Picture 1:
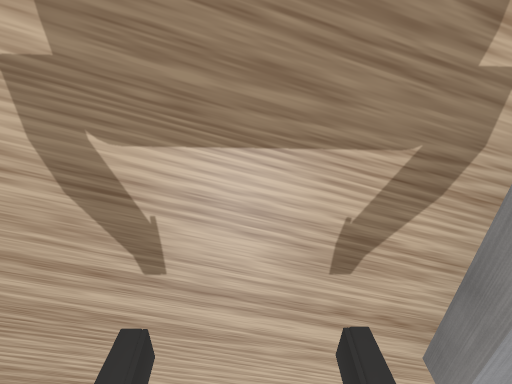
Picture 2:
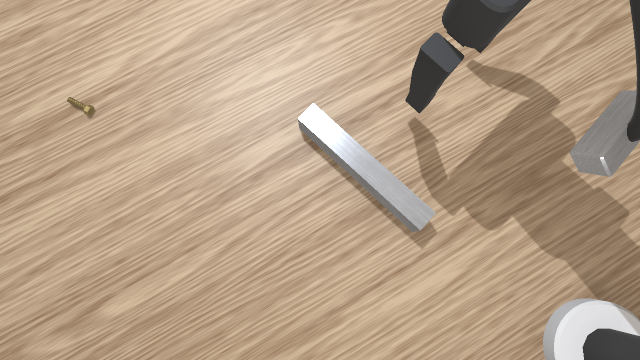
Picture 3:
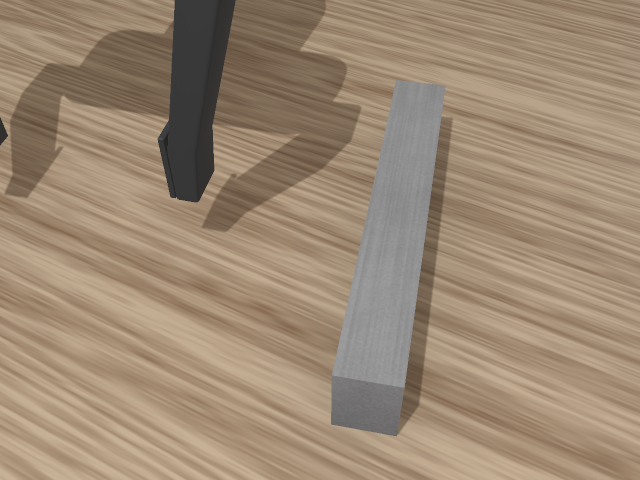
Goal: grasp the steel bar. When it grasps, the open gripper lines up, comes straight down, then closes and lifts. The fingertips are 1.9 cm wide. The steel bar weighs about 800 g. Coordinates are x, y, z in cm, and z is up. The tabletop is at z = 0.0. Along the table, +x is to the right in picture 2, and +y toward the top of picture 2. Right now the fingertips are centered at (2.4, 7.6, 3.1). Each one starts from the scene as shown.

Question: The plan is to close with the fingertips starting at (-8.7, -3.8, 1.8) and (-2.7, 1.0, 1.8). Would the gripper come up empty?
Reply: No.

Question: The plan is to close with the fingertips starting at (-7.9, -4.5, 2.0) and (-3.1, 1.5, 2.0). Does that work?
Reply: Yes.

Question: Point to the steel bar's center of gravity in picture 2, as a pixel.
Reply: (363, 168)

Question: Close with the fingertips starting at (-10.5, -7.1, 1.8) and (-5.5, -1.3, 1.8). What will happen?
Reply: A finger hits the steel bar on the way in.

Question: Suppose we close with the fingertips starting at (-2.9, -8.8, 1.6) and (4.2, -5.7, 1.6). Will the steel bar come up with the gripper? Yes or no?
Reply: No

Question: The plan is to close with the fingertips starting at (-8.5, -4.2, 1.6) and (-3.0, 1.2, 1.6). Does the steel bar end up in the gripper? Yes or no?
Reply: Yes

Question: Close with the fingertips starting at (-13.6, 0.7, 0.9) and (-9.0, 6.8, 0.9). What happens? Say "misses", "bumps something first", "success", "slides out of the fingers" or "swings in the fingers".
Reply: swings in the fingers

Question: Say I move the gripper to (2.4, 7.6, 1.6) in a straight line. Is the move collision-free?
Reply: Yes.

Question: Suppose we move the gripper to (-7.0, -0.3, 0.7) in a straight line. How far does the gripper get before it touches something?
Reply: About 6.1 cm

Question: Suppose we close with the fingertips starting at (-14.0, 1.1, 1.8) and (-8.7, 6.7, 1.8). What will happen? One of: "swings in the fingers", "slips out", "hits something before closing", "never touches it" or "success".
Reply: swings in the fingers

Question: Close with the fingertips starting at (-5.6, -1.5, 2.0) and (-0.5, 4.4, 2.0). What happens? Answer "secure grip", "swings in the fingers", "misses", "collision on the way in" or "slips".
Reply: collision on the way in

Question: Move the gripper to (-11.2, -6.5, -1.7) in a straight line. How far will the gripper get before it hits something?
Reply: About 6.1 cm
